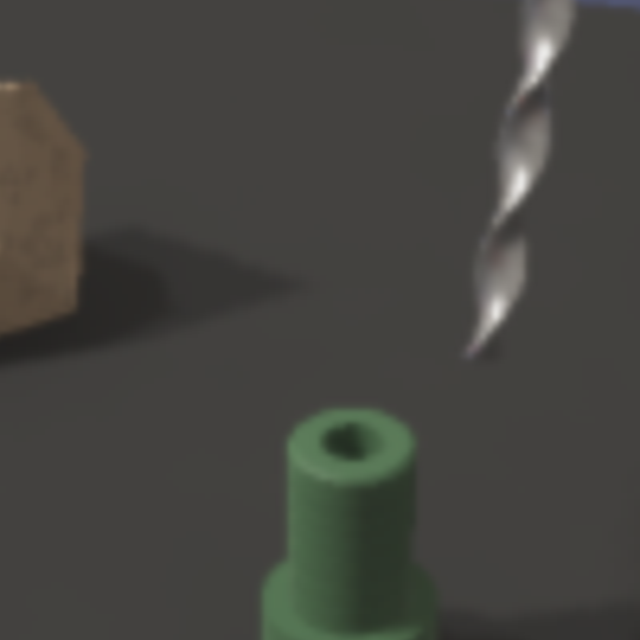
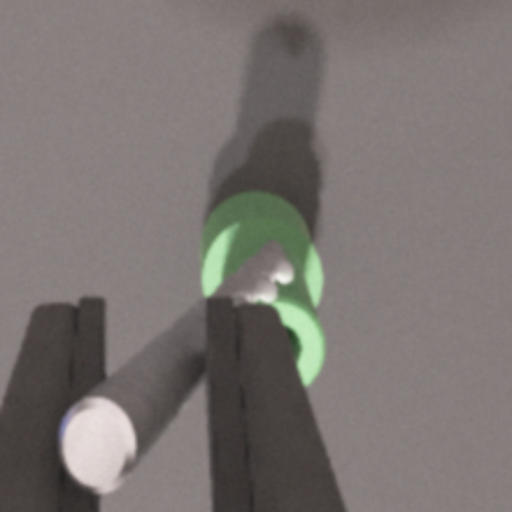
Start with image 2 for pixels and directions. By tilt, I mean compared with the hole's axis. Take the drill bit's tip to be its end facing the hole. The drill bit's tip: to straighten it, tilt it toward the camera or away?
Toward, by 18°.

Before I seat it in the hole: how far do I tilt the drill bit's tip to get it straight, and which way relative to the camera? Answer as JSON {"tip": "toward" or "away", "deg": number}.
{"tip": "toward", "deg": 18}

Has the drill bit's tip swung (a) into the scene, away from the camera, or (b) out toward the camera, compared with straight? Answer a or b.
a

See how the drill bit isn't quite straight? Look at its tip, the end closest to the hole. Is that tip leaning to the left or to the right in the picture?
Right

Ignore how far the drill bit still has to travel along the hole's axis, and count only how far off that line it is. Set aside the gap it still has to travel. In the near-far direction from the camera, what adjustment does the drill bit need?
Move it farther from the camera.

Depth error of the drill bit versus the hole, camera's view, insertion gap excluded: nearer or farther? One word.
nearer

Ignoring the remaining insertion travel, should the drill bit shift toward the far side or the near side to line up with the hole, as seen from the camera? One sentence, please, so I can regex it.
It should shift toward the far side.
